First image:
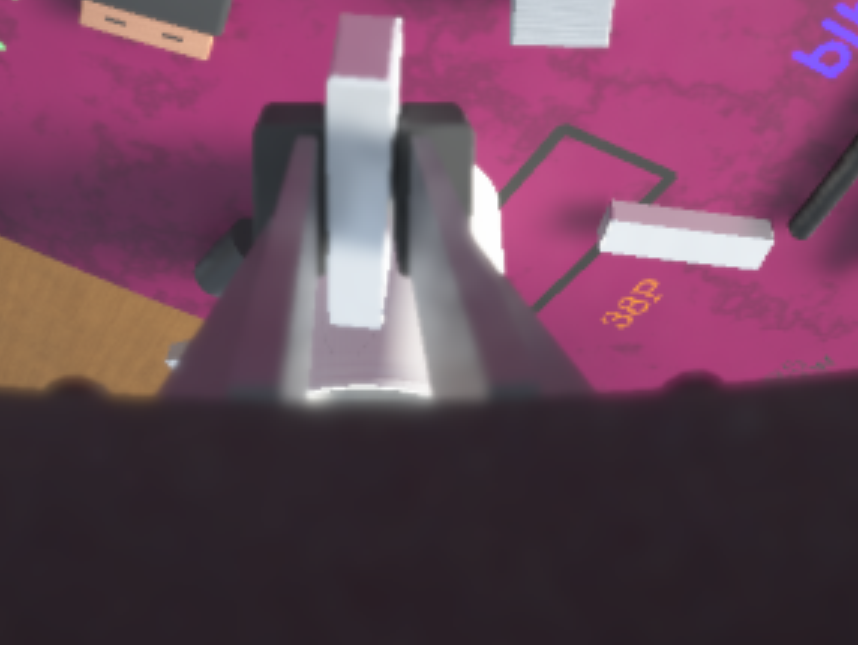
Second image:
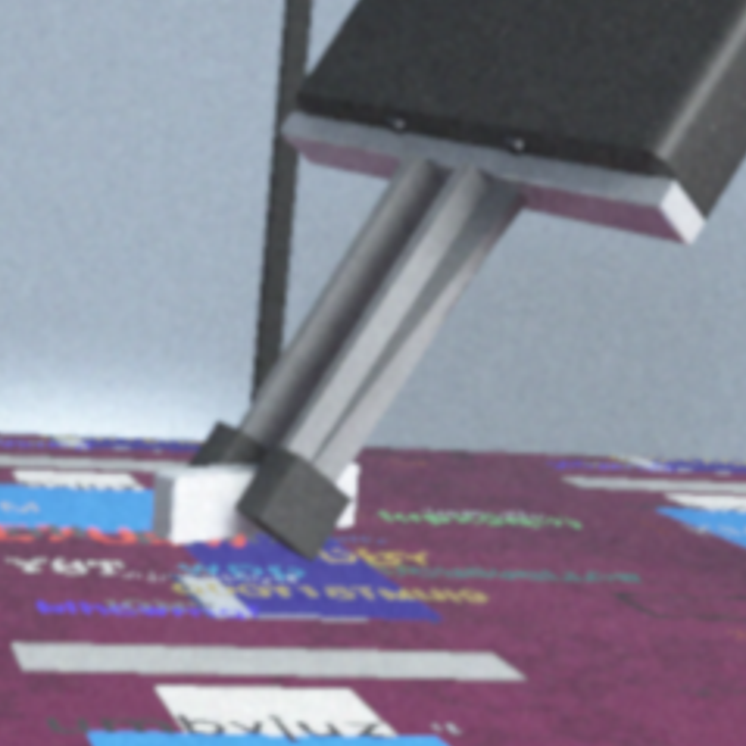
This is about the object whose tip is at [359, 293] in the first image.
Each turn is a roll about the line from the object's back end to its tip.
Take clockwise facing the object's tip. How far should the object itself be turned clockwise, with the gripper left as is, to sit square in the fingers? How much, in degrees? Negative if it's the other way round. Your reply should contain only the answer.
7
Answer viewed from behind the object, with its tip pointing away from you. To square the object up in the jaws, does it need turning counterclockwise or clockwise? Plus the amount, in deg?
7° counterclockwise
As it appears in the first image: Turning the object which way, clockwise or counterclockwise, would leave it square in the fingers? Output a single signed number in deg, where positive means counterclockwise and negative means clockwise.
7
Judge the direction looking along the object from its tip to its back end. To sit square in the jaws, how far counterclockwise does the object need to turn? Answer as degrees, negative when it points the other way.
-7
